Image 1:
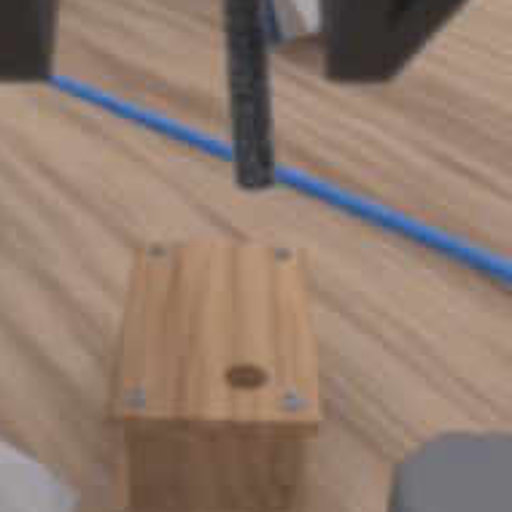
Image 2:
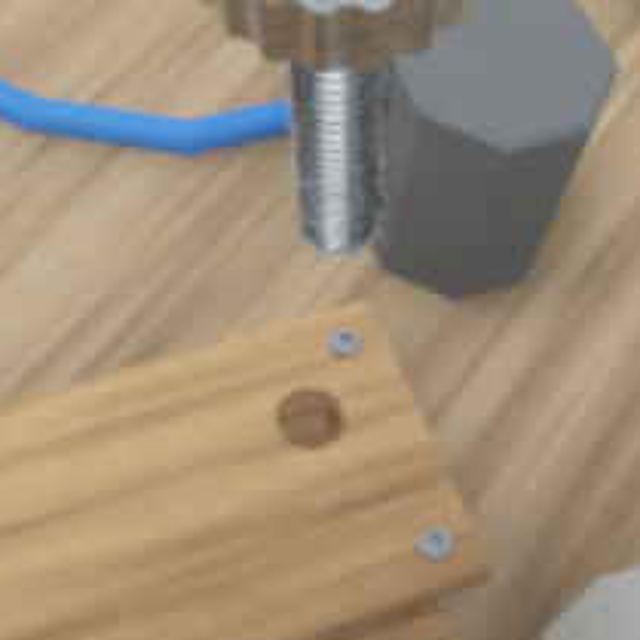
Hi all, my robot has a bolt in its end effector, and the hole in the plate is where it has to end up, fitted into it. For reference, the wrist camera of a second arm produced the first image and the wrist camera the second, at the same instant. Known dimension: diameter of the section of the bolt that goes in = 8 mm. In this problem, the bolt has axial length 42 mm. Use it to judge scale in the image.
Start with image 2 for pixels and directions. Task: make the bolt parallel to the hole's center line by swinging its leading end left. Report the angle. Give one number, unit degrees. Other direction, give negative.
+5
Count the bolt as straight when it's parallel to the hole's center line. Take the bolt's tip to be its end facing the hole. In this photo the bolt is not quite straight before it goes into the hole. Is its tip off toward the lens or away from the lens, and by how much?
Away from the lens, 9°
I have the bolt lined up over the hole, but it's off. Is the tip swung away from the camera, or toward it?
Away from the camera.
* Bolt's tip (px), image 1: [255, 185]
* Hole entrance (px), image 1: [245, 376]
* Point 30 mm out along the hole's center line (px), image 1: [251, 241]
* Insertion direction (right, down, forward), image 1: [0.00, 0.76, 0.65]
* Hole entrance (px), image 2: [310, 418]
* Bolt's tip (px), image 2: [338, 221]
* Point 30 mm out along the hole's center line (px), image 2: [335, 286]
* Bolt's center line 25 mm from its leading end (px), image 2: [338, 54]
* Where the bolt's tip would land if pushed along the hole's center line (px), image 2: [303, 417]
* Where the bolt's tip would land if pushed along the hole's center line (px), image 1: [247, 374]
